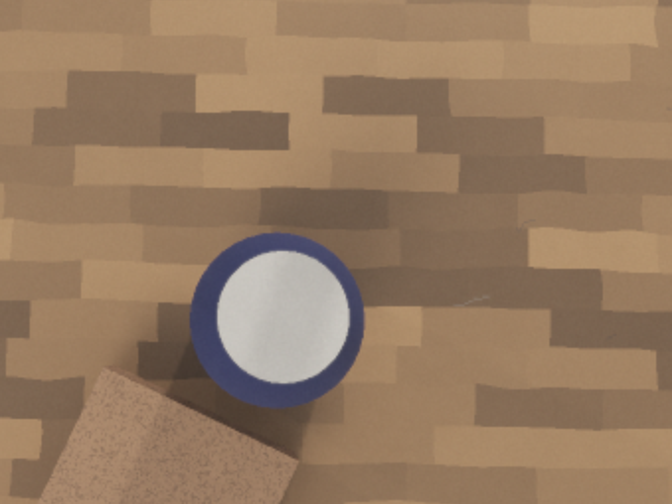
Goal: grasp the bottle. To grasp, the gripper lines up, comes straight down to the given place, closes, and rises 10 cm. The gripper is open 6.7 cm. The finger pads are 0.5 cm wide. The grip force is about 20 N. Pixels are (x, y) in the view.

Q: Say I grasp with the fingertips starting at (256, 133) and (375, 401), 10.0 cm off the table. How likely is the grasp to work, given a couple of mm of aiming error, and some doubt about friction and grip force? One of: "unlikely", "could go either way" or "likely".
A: unlikely
